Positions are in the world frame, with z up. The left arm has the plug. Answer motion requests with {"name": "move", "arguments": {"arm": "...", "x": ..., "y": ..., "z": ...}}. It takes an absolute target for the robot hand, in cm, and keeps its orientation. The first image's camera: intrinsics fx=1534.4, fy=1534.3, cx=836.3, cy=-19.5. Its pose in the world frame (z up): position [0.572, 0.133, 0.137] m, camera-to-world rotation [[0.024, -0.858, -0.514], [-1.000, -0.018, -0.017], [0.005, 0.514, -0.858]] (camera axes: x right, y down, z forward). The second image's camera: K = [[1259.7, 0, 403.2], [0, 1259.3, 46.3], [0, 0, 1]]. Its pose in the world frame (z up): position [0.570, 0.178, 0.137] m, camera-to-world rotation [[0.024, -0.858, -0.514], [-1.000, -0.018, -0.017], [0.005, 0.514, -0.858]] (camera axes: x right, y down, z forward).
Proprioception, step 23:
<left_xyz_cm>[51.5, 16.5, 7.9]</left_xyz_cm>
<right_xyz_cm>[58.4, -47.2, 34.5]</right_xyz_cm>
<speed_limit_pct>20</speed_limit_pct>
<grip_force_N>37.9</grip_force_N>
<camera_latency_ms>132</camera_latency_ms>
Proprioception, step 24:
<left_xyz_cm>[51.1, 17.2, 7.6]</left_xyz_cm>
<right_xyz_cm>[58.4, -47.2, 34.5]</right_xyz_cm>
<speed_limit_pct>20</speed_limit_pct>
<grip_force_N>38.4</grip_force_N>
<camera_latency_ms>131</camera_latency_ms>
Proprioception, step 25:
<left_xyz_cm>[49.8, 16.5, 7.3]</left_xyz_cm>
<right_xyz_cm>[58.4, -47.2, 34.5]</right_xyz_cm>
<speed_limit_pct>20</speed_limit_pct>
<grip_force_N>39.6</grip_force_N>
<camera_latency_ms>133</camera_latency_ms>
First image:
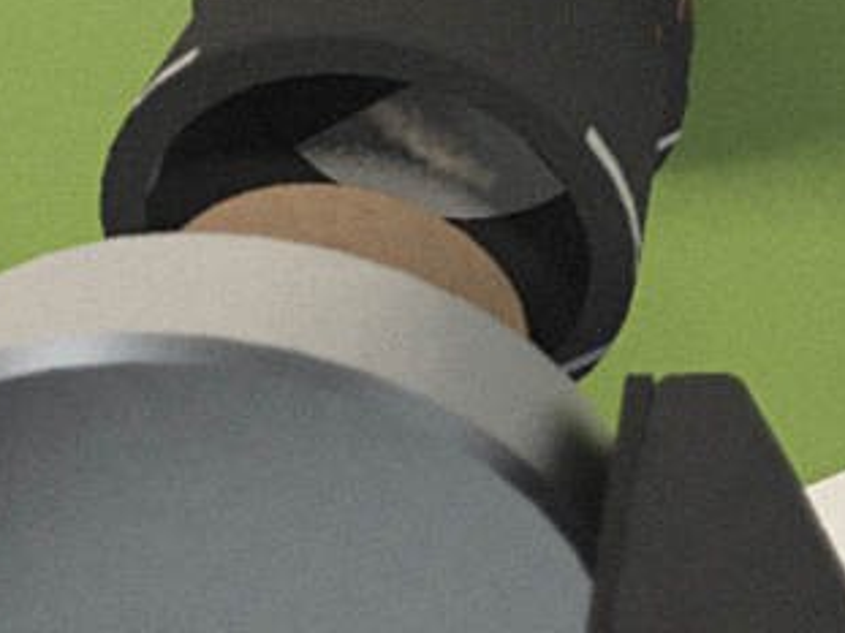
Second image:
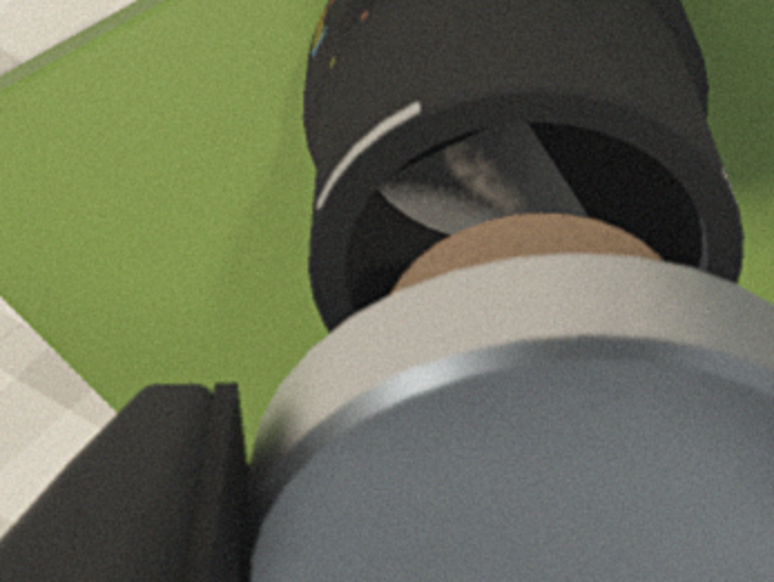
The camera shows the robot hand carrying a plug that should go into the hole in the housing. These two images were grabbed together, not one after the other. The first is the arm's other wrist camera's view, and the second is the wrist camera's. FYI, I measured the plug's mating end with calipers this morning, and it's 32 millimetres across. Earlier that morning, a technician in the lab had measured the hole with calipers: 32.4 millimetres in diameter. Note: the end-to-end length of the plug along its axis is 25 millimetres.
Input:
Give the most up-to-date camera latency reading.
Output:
133 ms
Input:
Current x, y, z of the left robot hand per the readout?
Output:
[49.8, 16.5, 7.3]
